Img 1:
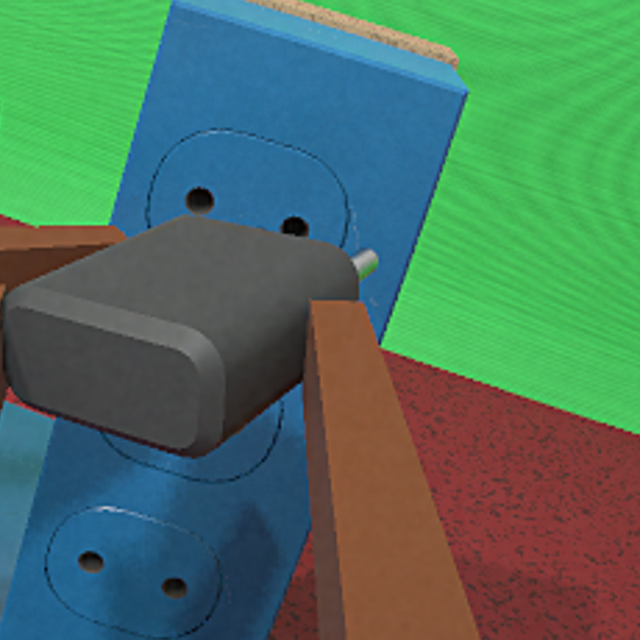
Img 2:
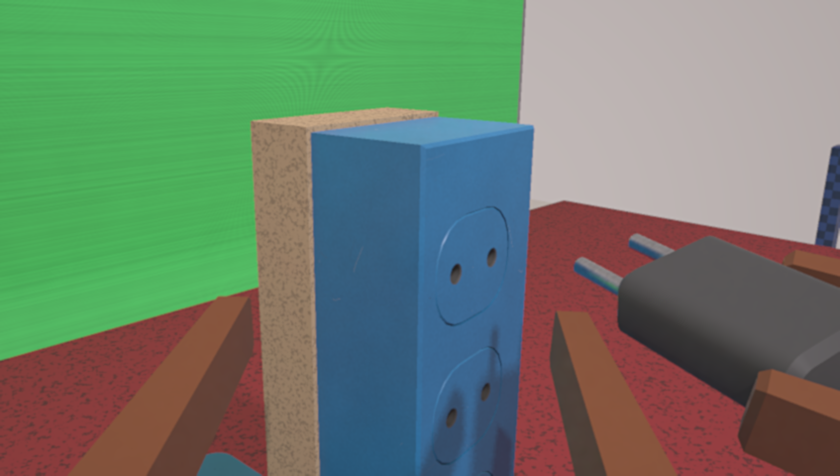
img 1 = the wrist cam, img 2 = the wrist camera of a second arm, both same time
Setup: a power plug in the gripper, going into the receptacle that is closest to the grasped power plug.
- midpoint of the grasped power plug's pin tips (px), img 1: [314, 248]
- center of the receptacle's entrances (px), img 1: [247, 216]
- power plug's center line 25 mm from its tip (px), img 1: [241, 291]
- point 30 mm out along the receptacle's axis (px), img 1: [235, 262]
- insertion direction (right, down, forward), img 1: [0.11, -0.23, 0.97]
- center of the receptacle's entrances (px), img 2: [474, 265]
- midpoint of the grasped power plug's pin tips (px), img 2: [606, 252]
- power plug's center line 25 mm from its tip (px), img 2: [684, 291]
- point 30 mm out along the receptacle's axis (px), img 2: [577, 288]
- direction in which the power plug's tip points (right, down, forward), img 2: [-0.51, -0.35, 0.79]
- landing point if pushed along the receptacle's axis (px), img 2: [496, 232]
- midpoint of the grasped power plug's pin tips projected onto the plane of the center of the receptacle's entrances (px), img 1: [316, 200]
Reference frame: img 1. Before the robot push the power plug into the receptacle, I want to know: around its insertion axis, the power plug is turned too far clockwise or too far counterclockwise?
Too far counterclockwise
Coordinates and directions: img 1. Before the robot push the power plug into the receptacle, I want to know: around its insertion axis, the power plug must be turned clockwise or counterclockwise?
Clockwise
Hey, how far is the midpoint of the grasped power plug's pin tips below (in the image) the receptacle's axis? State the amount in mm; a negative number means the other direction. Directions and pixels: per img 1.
-3.6
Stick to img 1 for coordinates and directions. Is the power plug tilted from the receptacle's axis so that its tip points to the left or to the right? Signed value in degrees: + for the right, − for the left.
24
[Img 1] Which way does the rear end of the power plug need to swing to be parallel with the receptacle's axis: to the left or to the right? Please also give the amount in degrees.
24° right
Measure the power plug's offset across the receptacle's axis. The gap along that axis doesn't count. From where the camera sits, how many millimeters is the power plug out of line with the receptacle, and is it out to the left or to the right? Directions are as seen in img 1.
13.2 mm, to the right
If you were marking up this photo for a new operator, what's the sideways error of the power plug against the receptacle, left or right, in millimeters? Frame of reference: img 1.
Right, 13.2 mm
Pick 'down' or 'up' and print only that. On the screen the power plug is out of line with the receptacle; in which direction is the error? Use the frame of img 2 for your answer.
up
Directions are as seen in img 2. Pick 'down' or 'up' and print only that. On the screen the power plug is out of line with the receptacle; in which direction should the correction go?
down
